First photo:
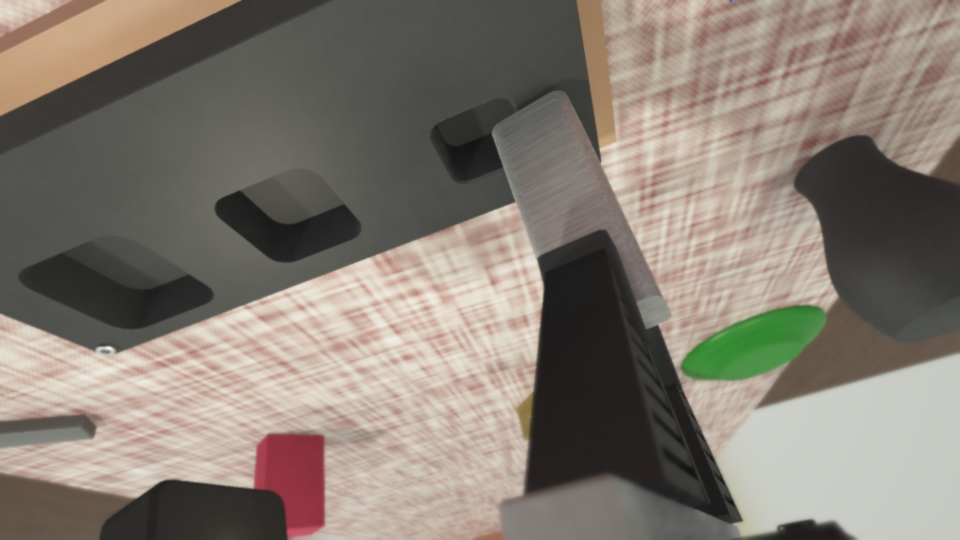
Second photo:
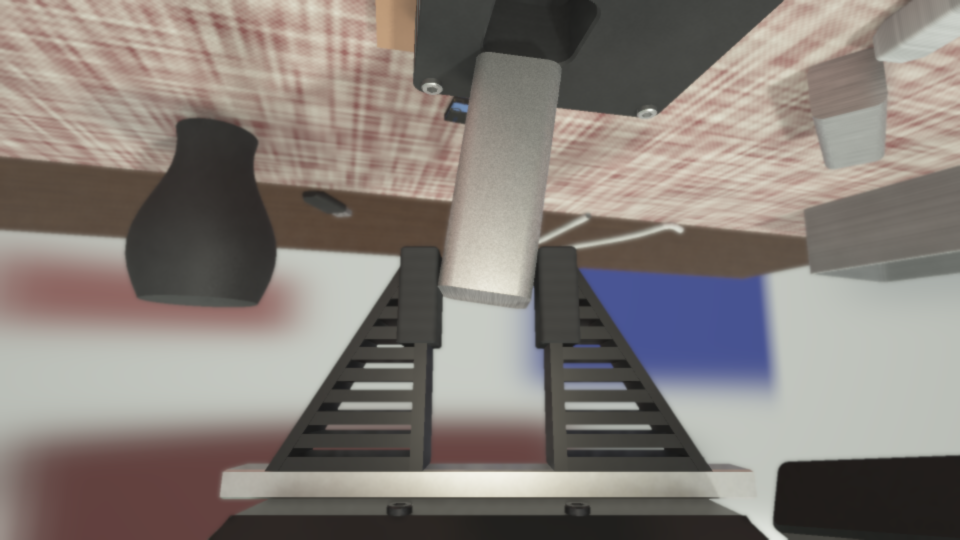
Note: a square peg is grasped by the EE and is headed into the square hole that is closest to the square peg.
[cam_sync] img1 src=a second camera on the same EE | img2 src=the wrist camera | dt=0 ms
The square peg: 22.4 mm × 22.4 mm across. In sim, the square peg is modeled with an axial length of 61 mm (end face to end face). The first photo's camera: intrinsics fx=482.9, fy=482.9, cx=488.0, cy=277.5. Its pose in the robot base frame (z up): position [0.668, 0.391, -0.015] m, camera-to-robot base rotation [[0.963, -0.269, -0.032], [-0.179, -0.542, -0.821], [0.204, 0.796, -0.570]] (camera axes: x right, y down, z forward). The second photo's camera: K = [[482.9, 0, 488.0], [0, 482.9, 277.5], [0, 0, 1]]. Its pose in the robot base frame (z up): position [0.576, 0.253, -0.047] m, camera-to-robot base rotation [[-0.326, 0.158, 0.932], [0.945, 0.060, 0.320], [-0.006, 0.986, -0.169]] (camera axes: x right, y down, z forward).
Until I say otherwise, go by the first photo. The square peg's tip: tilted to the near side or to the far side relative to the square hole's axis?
Near side
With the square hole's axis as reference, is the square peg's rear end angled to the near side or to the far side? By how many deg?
Far side, 8°
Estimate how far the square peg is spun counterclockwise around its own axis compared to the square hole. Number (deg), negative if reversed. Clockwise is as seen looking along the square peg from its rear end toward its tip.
12
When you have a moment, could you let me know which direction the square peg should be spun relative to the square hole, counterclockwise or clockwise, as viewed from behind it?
Clockwise
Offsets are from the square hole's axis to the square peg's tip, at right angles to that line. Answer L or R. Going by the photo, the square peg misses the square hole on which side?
R
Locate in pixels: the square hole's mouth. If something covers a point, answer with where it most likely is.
[482, 144]
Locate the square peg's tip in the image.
[539, 131]
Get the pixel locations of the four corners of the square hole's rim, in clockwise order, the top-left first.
[427, 128], [510, 94], [530, 158], [458, 186]
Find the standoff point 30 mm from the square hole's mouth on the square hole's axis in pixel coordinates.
[505, 219]
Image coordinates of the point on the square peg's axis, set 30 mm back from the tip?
[574, 217]
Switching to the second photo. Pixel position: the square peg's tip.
[517, 82]
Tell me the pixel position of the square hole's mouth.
[537, 32]
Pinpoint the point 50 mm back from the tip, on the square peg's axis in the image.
[490, 257]
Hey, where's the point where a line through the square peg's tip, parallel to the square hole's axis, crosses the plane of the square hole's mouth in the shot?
[517, 71]
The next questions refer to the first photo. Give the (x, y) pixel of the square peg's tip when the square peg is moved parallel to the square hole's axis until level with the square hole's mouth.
[536, 124]
